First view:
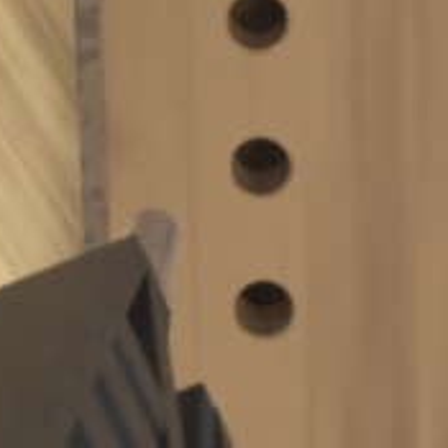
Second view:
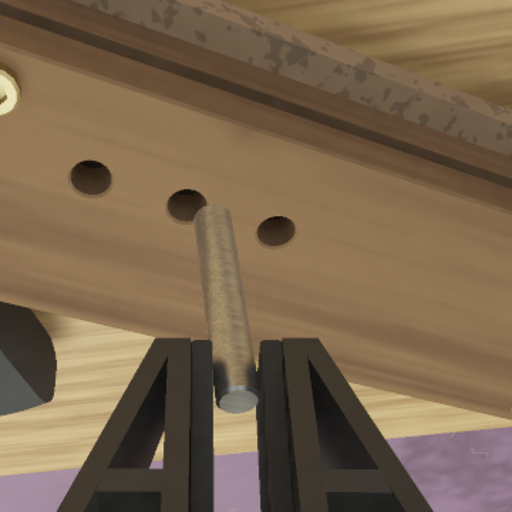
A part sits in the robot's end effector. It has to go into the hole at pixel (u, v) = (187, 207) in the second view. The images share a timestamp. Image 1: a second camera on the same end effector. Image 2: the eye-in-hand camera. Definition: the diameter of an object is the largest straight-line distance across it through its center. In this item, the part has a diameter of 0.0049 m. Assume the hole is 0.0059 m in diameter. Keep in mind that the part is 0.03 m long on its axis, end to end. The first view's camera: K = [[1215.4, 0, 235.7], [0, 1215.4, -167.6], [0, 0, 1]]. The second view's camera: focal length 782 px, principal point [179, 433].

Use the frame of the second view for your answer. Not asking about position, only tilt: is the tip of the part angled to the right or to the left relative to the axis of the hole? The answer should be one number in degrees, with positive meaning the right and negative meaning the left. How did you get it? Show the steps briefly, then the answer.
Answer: Tip at [212, 217]
20 mm back along its center line: [229, 334]
If it were straight, that would be at [220, 334]
The difference has a component of 8.8 px to the right
At about 8.83 px/mm, that's 8.8 / 8.83 = 1.0 mm
Its tail end leans asin(1.0 / 20) = 3° that way, so its tip points to the left
=> -3
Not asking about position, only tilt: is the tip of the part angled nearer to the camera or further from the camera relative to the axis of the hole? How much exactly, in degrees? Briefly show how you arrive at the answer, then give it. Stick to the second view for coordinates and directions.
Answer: Tip at [212, 217]
20 mm back along its center line: [229, 334]
If it were straight, that would be at [220, 334]
The difference has a component of 0.4 px further from the camera
At about 5.93 px/mm, that's 0.4 / 5.93 = 0.1 mm
Its tail end leans asin(0.1 / 20) = 0° that way
=> 0°
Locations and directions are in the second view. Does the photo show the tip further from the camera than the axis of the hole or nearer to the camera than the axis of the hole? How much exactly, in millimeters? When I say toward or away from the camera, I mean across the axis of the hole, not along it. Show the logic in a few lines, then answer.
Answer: The second view: tip at [212, 217], hole at [187, 207]
The first view: tip at [151, 234], hole at [260, 167]
Let g be the gap along the axis, d the offset away from the second view's camera, and s the offset to the right in the second view
s ≈ 3.4 mm
In the second view it looks 1.5 mm out along the axis: 0.63 g + 0.78 d - 0.02 s = 1.5
In the first view it looks -9.5 mm across the axis (right is positive): 0.91 d - 0.41 s = -9.5
Solving: g = 13.5 mm, d = -8.9 mm
=> Nearer, 8.9 mm
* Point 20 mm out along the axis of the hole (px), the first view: [261, 262]
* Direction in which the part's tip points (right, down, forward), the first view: [0.03, -0.06, 1.00]
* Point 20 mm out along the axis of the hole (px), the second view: [191, 305]
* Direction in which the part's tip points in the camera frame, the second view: [-0.07, -0.82, 0.57]
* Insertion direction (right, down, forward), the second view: [-0.02, -0.82, 0.57]
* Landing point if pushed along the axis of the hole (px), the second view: [208, 153]
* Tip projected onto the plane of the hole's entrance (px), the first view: [163, 174]
